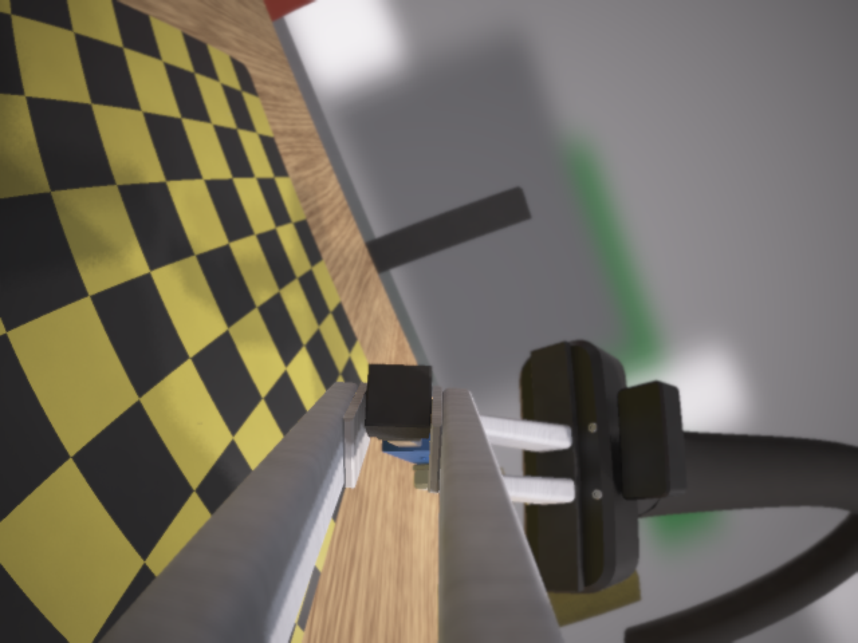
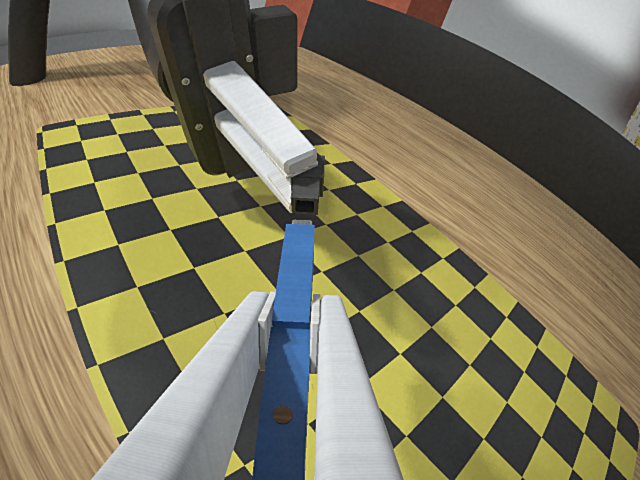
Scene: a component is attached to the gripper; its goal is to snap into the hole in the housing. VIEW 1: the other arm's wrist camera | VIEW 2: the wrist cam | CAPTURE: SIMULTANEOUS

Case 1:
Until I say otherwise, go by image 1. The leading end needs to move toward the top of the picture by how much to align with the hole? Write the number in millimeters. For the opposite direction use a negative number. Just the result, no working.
0.0
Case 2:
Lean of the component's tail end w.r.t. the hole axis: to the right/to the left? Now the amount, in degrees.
18 degrees right
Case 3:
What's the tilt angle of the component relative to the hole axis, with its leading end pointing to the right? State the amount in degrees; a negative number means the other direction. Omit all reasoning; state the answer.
-18
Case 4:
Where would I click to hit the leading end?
(399, 428)
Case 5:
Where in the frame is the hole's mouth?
(399, 420)
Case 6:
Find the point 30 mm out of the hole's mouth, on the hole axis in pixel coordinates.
(400, 441)
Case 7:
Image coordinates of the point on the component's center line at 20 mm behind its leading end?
(419, 439)
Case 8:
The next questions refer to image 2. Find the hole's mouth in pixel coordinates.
(304, 206)
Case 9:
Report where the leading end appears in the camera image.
(302, 227)
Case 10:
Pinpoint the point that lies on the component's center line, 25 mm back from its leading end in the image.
(297, 271)
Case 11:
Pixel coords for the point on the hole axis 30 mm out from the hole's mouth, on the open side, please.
(297, 271)
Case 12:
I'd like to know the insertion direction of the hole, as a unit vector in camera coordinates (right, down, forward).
[0.06, -0.85, 0.53]
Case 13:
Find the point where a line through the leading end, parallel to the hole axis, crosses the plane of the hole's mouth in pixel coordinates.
(304, 206)
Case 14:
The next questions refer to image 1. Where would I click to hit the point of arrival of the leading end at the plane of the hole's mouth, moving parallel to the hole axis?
(399, 420)
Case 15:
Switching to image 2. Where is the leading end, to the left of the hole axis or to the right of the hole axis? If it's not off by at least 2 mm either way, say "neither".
neither
